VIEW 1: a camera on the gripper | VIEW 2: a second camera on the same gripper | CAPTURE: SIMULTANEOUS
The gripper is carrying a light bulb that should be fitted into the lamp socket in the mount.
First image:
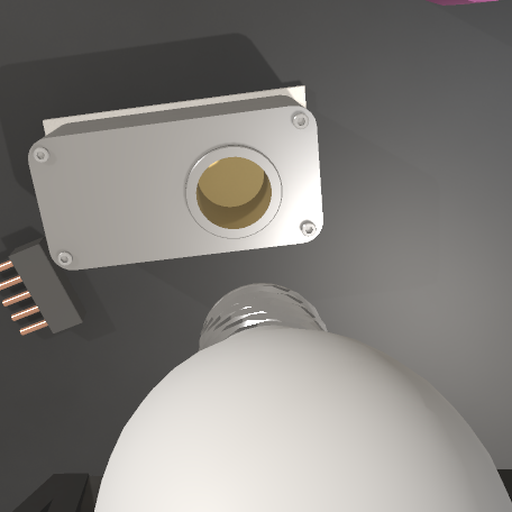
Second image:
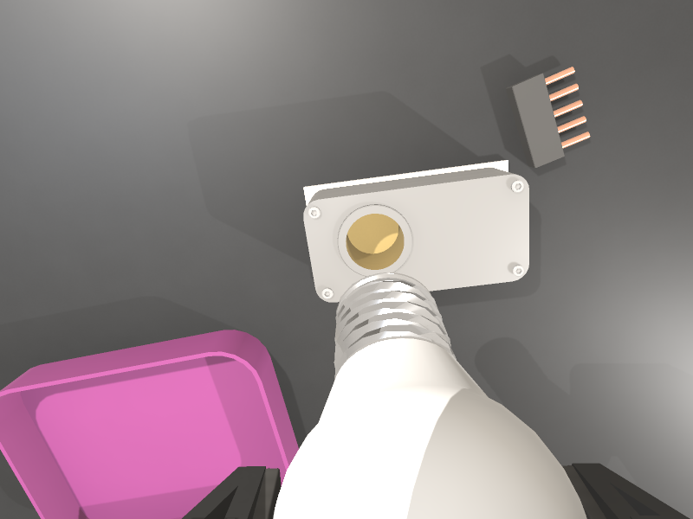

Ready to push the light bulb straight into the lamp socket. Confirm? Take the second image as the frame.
Not yet. Tilt the light bulb's rear end 2.2 deg to the left and 10.3 deg toward the top of the picture, pivoting on its leading end. Move the light bulb 1.4 mm to the right and 5.3 mm toward the bottom of the picture. Then guide it straight in.
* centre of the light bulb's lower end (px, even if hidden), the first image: (261, 341)
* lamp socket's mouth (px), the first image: (233, 193)
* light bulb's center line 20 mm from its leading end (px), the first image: (270, 386)
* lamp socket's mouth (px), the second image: (375, 242)
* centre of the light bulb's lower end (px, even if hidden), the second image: (385, 313)
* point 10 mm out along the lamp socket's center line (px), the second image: (376, 248)
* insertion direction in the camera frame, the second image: [0.01, -0.31, 0.95]
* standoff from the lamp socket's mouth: 87.1 mm
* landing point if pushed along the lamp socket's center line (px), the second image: (372, 231)
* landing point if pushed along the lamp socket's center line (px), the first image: (237, 208)
